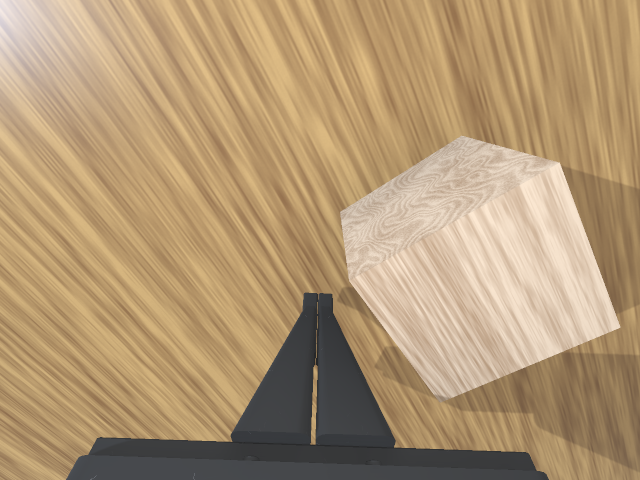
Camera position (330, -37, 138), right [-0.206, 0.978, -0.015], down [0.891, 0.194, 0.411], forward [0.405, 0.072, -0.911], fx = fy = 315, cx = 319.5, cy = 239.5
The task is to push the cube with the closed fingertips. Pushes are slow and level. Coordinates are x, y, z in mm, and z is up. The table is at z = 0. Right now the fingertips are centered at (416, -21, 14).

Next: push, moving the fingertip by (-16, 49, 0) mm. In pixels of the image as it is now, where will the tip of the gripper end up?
(429, 291)

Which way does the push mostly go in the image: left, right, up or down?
right

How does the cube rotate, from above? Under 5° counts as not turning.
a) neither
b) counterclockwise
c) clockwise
b
